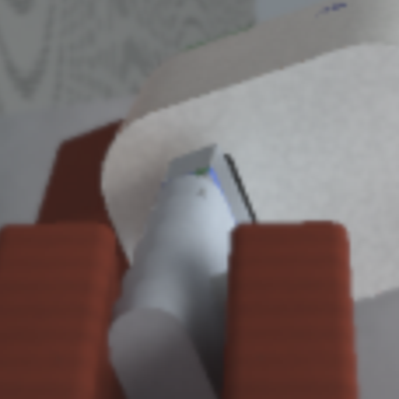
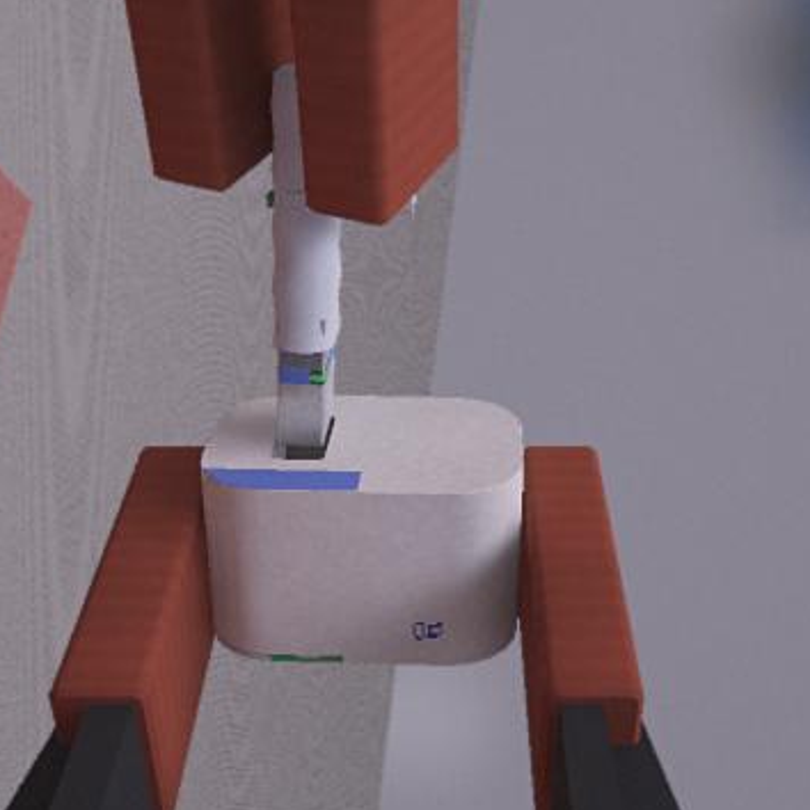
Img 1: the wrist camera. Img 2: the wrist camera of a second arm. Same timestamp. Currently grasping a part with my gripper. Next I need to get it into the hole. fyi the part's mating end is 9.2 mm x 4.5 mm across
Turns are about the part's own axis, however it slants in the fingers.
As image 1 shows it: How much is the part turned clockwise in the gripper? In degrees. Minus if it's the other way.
-21.4
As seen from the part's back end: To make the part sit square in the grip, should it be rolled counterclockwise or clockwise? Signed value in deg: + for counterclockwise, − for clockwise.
-21.4
